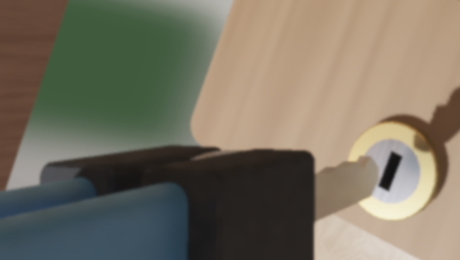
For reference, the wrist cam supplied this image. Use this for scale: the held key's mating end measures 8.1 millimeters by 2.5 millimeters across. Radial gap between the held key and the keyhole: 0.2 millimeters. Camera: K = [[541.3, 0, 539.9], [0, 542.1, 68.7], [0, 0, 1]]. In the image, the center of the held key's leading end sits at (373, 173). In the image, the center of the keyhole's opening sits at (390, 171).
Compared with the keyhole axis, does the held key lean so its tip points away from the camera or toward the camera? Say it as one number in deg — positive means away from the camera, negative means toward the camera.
-1
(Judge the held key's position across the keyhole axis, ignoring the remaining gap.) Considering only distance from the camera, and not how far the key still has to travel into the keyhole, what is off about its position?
It is too close to the camera
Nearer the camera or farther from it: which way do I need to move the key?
Farther from it.
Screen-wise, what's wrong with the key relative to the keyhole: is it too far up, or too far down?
It's too far up on the screen.
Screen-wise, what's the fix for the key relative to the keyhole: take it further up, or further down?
Take it further down on the screen.
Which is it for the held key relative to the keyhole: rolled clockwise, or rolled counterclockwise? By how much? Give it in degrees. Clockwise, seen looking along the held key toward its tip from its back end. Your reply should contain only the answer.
Counterclockwise, 22 degrees
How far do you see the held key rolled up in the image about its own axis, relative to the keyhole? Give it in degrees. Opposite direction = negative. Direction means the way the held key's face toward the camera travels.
22
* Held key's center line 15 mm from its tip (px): (327, 189)
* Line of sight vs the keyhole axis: 30 degrees
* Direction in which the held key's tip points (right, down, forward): [0.23, -0.01, 0.97]
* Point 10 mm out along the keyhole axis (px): (365, 180)
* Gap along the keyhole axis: 8.5 mm
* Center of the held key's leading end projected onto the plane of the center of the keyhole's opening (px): (393, 166)
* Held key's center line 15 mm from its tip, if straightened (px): (328, 188)
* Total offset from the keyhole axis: 1.4 mm
